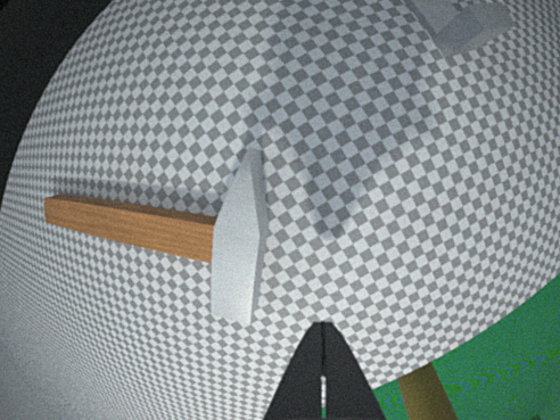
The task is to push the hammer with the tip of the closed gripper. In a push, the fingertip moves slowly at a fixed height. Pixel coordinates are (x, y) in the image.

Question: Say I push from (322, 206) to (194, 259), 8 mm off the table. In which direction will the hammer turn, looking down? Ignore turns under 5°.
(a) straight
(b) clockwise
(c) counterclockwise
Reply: a
